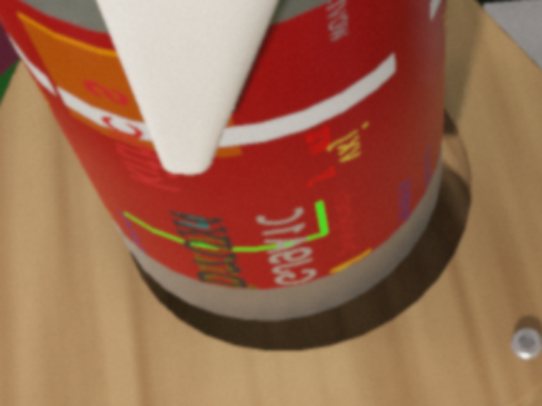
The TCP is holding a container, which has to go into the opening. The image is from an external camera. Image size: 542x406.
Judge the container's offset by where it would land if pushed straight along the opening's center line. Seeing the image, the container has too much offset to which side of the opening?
The left

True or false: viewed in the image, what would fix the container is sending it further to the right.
True

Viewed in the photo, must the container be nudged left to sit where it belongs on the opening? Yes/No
No

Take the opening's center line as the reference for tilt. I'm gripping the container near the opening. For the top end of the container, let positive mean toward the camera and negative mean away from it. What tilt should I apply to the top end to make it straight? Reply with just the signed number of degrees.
-6

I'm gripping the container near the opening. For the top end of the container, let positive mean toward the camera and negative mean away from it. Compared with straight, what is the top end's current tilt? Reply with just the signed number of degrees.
6

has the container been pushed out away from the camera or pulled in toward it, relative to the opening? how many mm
pushed out away from the camera, 1 mm

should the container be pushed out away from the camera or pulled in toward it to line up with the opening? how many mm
pulled in toward the camera, 1 mm

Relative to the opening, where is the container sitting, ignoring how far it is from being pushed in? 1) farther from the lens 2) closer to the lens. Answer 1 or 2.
1
